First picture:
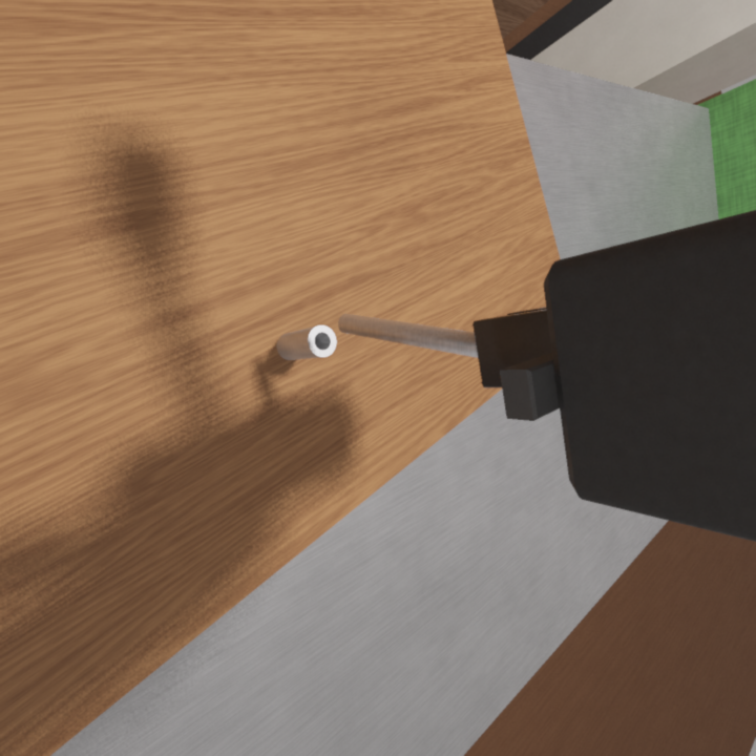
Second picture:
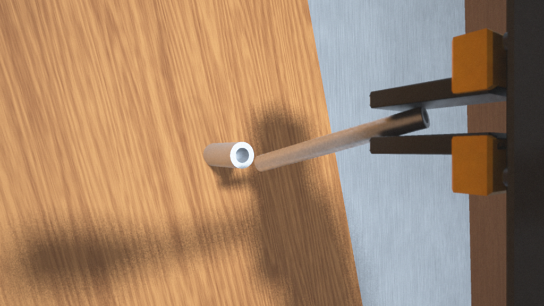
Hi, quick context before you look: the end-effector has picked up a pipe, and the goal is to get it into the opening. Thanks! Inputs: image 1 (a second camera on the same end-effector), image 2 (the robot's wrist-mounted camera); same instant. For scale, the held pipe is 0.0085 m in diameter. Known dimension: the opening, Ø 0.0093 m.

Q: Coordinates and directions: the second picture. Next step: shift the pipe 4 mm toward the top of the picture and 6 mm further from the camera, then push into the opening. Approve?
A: Not yet. Tilt the pipe's back end 14 degrees toward the bottom of the picture and 15 degrees nearer to the camera, pivoting on its tip. Then make that move, and slide it straight in.
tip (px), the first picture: (344, 323)
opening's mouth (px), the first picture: (322, 341)
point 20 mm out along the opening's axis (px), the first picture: (342, 337)
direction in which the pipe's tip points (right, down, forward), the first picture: [-0.76, -0.20, 0.61]
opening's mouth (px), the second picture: (242, 155)
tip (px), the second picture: (260, 163)
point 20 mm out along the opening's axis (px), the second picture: (259, 155)
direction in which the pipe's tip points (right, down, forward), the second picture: [-0.75, 0.23, 0.62]
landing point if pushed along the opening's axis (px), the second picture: (233, 161)
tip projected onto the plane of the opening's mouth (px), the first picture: (313, 330)
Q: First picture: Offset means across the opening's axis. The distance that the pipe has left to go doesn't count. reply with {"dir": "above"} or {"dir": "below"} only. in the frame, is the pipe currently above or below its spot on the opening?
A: {"dir": "above"}
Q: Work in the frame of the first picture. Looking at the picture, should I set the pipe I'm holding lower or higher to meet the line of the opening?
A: lower
